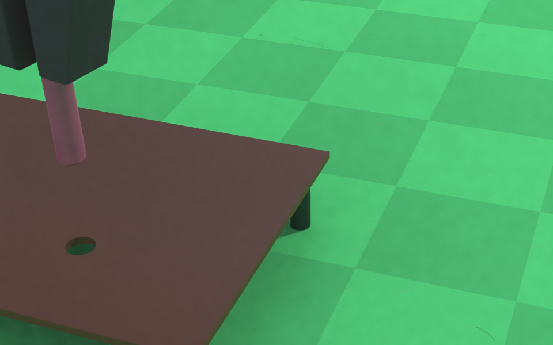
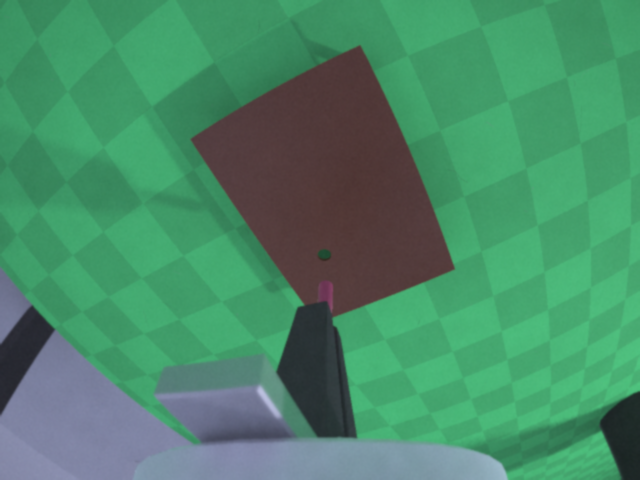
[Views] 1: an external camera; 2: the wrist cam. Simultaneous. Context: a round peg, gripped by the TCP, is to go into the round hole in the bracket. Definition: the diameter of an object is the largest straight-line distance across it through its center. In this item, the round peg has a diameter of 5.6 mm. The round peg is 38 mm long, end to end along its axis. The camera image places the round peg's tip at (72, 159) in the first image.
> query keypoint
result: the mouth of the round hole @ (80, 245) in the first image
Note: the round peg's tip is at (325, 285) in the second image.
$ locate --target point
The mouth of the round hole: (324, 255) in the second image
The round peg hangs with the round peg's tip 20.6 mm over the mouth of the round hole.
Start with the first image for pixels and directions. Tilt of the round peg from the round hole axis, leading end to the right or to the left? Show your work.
Leading end at (72, 159)
10 mm back along its center line: (63, 114)
If it were straight, that would be at (65, 114)
The difference has a component of 1.5 px to the left
At about 5.45 px/mm, that's 1.5 / 5.45 = 0.3 mm
Its back end leans asin(0.3 / 10) = 2° that way, so its leading end points to the right
So: Right

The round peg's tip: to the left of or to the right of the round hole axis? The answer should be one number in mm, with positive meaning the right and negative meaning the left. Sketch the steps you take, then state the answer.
Leading end at (72, 159), round hole at (80, 245)
Gap along the axis ≈ 20.6 mm
Pushed straight in, it lands at (85, 245)
Its miss has a component of 5.1 px to the right
Scale that way ≈ 5.02 px/mm
Offset = 5.1 / 5.02 = 1.0 mm
So: 1.0

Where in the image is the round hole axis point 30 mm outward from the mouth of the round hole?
(60, 117)

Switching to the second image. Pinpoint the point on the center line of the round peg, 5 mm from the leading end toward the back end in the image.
(325, 293)

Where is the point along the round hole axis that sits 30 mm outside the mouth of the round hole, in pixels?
(323, 299)

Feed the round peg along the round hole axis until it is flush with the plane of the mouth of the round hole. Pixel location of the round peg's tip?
(326, 256)

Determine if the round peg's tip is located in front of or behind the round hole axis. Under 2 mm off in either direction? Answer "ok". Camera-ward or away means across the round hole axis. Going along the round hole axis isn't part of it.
ok

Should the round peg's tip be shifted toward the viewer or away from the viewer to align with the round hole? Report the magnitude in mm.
0.7 mm toward

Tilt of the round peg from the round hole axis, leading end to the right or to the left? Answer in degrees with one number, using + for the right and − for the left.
2

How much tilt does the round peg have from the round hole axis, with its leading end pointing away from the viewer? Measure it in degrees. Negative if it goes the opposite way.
0
